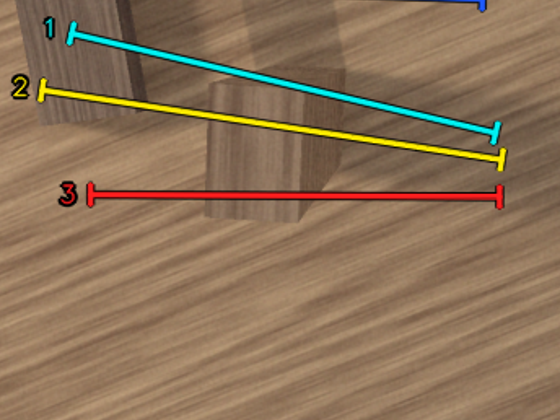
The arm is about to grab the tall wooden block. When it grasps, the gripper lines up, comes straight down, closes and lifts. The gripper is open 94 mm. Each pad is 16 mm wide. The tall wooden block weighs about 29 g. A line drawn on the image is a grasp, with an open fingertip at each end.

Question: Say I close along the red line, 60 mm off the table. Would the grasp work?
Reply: Yes
